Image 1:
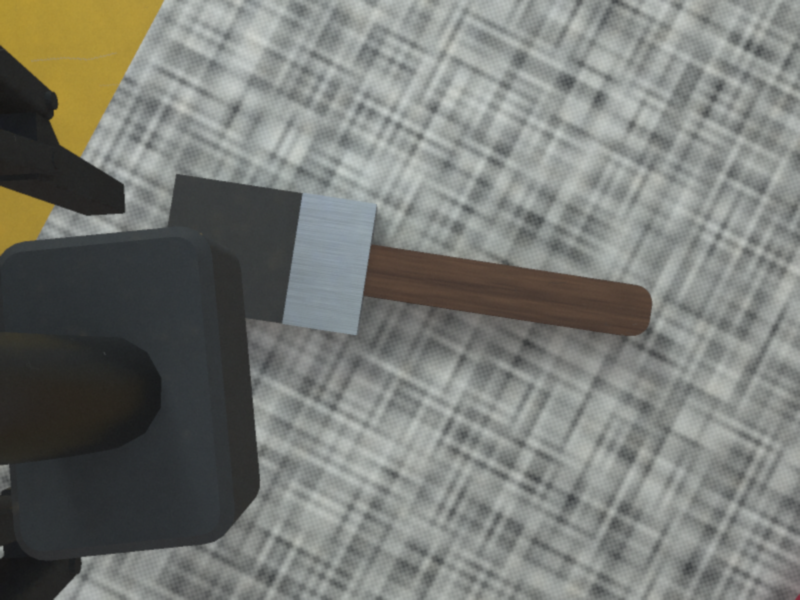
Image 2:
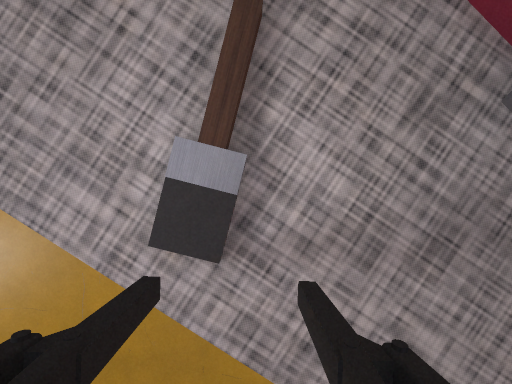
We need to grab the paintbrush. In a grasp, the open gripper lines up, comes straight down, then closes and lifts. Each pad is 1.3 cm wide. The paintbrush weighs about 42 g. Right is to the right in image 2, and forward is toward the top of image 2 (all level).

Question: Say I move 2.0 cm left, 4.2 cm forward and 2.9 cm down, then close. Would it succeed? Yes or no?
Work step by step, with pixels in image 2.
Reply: Open fingertips: (145, 207) and (260, 211)
Their height above the table: 0.5 cm
Way in: clear.
The fingers overlap it by 0.7 cm from their tips.
Width at the pads: 4.8 cm
Once gripped, the pads press on it about 10° from head-on.
Weight: about 42 g
Center of mass: (212, 150), 4.0 cm horizontally from the middle of where it's gripped
The pads can hold that.
Answer: Yes

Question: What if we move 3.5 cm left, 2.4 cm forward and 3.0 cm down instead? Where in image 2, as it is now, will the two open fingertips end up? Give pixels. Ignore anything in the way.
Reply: (123, 234) and (237, 238)

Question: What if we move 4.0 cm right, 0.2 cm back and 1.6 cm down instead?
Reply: (236, 282) and (358, 285)
